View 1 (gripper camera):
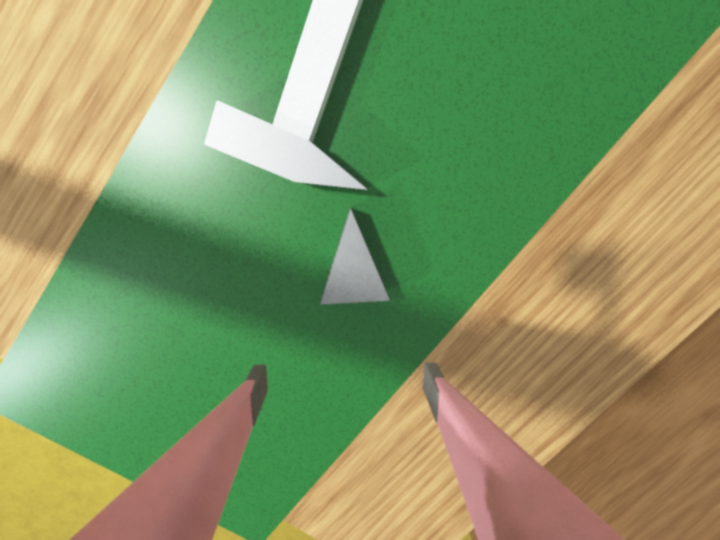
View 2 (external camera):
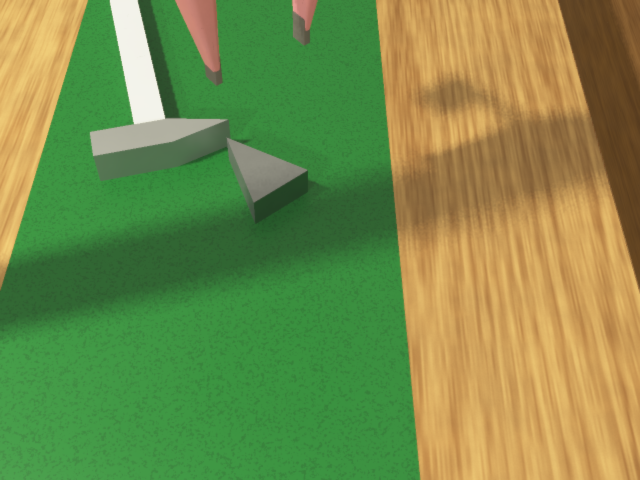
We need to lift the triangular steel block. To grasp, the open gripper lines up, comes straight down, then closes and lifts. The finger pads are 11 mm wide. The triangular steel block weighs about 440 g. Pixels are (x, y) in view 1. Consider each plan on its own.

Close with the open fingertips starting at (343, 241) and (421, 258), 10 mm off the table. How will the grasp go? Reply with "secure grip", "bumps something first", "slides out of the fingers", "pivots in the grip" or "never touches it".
bumps something first

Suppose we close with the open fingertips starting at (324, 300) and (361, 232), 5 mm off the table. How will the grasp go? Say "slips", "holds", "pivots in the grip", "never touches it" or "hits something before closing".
hits something before closing

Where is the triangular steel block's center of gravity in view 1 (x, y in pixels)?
(353, 268)

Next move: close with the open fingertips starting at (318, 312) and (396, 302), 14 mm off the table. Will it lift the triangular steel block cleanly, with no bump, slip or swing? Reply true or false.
false

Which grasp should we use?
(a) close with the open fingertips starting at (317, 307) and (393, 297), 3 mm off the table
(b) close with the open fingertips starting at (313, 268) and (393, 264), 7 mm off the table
(b)

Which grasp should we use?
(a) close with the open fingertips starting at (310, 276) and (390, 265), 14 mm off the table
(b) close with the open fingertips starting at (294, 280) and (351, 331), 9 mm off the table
(a)

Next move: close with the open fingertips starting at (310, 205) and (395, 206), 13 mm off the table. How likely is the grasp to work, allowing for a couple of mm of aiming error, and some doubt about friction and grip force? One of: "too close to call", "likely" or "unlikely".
too close to call
